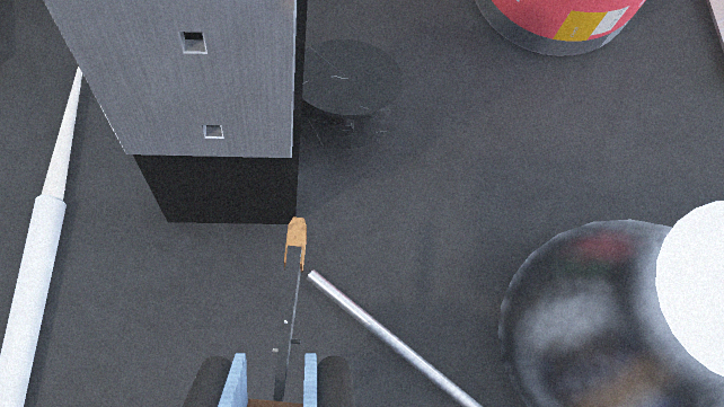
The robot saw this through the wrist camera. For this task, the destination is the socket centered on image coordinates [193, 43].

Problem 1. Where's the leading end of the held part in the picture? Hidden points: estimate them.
[298, 220]

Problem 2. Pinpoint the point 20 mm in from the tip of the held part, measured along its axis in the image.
[287, 319]

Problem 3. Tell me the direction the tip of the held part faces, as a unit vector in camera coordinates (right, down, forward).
[0.10, -0.96, 0.27]

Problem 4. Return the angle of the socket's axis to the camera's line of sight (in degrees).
55

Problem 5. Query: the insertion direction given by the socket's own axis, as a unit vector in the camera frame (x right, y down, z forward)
[0.00, -0.97, 0.23]

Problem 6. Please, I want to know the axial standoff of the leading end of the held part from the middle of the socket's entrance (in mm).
25

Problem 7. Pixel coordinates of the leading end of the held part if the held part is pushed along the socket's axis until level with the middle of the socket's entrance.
[299, 107]

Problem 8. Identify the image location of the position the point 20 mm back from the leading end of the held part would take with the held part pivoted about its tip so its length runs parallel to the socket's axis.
[298, 320]

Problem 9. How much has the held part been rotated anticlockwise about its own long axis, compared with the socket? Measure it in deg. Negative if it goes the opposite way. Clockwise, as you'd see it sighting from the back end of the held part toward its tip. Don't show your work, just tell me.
+3

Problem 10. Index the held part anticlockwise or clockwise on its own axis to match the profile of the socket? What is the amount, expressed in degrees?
3° clockwise

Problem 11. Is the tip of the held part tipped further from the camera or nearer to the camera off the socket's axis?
Further

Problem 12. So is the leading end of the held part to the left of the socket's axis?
No

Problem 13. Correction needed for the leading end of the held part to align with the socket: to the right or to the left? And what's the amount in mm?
20 mm left

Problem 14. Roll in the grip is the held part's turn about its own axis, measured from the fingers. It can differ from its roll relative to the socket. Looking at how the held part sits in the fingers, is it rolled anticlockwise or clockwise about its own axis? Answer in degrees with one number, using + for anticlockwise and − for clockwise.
0

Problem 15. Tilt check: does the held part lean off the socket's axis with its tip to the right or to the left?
Right

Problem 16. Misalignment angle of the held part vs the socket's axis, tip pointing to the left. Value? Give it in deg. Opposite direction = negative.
-6

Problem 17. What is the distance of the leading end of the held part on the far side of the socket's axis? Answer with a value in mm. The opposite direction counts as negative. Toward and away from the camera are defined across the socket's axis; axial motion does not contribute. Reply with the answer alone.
+19

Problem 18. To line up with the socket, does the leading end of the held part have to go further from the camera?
No
